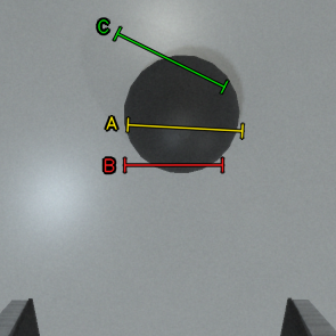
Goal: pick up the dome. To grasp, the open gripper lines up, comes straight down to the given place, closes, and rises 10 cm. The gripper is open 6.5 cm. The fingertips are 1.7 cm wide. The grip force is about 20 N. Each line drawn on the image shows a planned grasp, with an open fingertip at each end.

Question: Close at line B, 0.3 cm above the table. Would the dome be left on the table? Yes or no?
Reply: Yes
